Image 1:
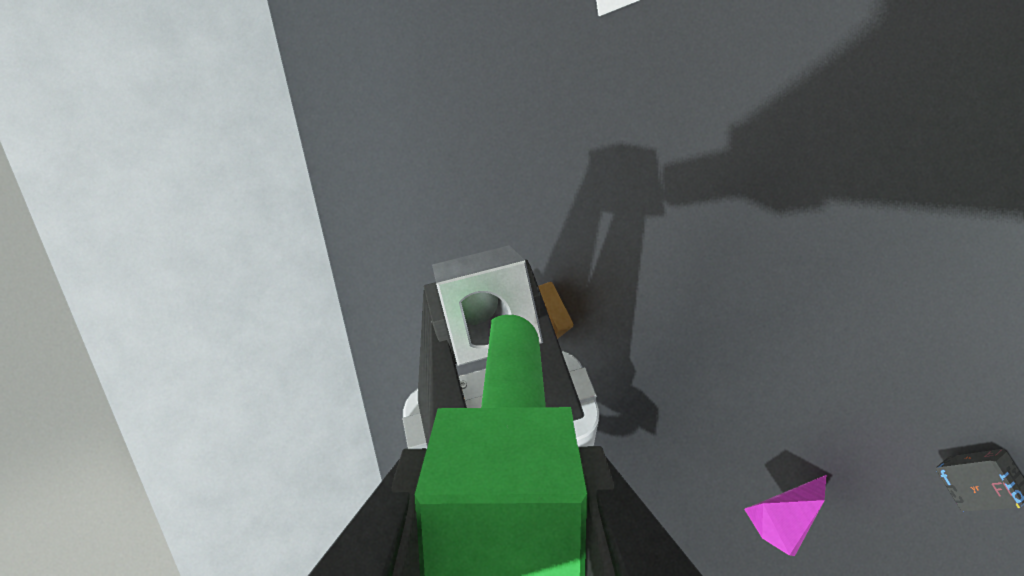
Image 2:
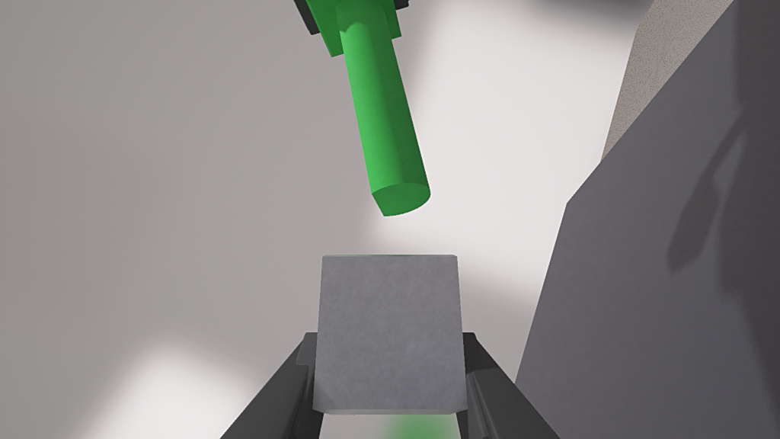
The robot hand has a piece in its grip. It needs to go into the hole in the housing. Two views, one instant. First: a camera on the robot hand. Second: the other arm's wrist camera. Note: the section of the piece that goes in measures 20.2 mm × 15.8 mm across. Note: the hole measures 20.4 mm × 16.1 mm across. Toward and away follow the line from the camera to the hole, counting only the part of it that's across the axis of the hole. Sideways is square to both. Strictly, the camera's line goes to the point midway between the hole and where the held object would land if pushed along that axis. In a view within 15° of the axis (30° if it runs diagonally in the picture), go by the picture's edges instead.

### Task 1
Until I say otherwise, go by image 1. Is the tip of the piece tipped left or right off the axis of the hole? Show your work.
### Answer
Tip at (509, 342)
50 mm back along its center line: (507, 413)
If it were straight, that would be at (541, 403)
The difference has a component of 35.8 px left
At about 3.9 px/mm, that's 35.8 / 3.9 = 9.2 mm
Its back end leans asin(9.2 / 50) = 11° that way, so its tip points right
Answer: Right
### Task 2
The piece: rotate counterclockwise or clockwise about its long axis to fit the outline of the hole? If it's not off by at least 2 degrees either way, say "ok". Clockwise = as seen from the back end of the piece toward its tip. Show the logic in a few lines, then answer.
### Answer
Across its tip, its midline runs from (485, 342) to (532, 342)
Matched to the hole, that would run from (486, 347) to (532, 338)
So it's rolled about 11° clockwise
Answer: Counterclockwise
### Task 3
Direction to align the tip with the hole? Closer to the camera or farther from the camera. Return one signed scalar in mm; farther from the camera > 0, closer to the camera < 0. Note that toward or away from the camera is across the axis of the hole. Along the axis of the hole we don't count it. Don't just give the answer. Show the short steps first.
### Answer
Image 1: tip at (509, 342), hole at (482, 320)
Image 2: tip at (397, 200), hole at (375, 273)
Let g be the gap along the axis, d the offset away from image 1's camera, and s the offset to the right in image 1
s ≈ 5.1 mm
In image 1 it looks 10.7 mm out along the axis: 0.3 g + 0.95 d - 0.04 s = 10.7
In image 2 it looks 20.9 mm out along the axis: 0.95 g + 0.31 d - 0.06 s = 20.9
Solving: g = 20.7 mm, d = 4.9 mm
Answer: -4.9
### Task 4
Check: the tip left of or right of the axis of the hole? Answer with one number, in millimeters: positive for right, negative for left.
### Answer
5.1
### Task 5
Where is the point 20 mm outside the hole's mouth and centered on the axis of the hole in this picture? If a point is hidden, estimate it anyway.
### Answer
(489, 336)
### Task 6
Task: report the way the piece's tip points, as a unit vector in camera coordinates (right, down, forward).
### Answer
[0.01, -0.28, 0.96]
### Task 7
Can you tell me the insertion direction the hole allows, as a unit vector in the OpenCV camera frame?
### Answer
[-0.17, -0.23, 0.96]
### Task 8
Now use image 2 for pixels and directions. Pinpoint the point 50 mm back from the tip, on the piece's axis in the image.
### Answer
(368, 69)
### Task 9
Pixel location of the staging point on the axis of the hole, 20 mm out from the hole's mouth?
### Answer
(376, 208)
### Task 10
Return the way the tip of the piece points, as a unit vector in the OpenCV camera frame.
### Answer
[0.19, 0.89, -0.41]
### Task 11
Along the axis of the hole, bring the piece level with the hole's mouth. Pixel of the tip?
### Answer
(397, 268)
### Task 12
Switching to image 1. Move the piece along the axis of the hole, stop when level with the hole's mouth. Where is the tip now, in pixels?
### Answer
(500, 325)
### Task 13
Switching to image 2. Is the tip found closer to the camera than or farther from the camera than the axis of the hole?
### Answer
Closer
